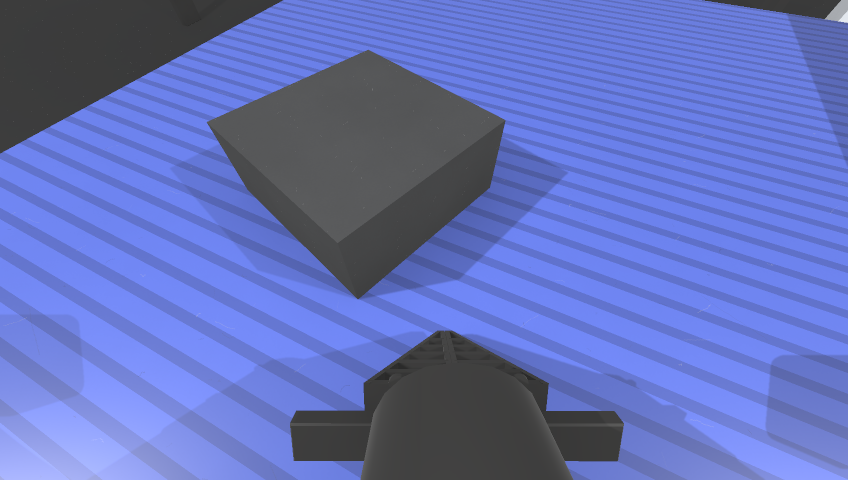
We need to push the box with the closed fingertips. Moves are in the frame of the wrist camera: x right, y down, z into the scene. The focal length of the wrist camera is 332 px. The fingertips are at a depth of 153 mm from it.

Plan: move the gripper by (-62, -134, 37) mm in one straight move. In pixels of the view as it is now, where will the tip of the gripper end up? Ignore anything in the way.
(332, 87)

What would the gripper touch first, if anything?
The box
